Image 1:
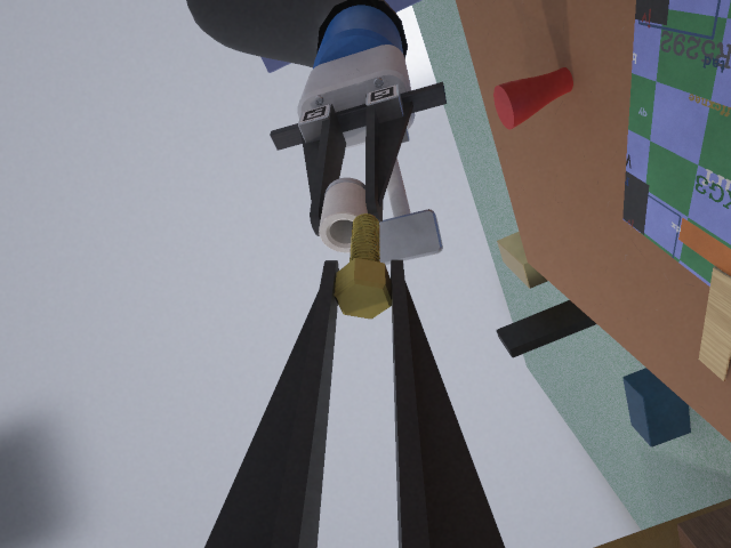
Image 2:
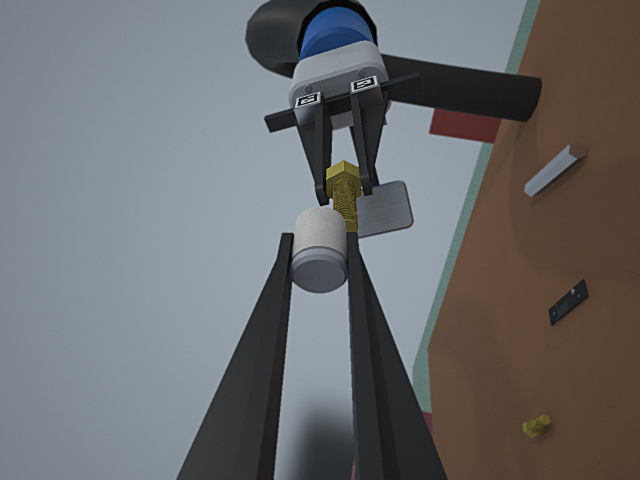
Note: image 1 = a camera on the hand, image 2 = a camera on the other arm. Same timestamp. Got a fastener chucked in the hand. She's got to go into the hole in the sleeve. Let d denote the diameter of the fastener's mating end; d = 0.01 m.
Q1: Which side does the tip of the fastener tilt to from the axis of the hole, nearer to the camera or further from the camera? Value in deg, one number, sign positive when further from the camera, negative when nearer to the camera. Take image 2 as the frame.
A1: 0
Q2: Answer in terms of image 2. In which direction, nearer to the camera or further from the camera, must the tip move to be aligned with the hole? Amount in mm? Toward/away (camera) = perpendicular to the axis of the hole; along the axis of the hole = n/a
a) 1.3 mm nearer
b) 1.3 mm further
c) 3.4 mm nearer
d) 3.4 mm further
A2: c
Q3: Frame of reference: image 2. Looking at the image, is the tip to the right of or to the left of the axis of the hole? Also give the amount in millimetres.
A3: 9.5 mm right
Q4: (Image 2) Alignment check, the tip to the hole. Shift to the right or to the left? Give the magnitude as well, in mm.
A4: 9.5 mm left
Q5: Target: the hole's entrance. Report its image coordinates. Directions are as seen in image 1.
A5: (344, 233)
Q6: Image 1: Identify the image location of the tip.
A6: (366, 224)
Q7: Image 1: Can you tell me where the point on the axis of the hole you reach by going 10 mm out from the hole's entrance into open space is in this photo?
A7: (342, 251)
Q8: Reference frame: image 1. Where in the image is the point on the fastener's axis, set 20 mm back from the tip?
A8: (364, 261)
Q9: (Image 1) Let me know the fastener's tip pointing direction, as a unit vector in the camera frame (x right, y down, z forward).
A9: [0.00, -0.69, 0.72]
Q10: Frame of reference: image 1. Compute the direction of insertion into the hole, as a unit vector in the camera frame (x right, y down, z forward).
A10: [0.00, -0.69, 0.72]
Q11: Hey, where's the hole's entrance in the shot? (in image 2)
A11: (320, 226)
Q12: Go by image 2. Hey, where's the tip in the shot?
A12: (345, 229)
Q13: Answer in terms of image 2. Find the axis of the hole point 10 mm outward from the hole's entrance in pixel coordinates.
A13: (321, 209)
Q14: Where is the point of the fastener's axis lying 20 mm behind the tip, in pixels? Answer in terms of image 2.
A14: (344, 198)
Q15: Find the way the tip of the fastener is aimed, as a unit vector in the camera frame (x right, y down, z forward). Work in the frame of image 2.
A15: [0.00, 0.68, -0.73]
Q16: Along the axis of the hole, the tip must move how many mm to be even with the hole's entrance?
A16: 2.0 mm
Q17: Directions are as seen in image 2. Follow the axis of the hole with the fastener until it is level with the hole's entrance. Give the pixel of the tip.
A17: (345, 232)
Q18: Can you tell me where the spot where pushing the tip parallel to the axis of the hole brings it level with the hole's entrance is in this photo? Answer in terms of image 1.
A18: (366, 220)
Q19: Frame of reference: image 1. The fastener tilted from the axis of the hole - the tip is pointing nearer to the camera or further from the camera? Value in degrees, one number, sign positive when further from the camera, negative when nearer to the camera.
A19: 0
